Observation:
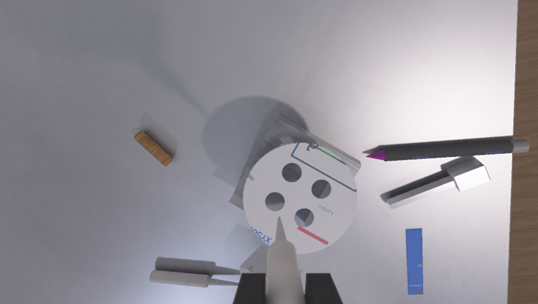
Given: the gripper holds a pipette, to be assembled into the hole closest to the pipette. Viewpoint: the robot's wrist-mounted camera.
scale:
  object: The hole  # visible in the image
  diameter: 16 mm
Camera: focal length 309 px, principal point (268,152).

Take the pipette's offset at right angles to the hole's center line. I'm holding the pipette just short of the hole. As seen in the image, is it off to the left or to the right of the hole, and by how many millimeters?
To the right, 2.2 mm
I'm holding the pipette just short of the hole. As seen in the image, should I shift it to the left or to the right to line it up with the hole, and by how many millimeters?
To the left, 2.2 mm
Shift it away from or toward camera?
Toward
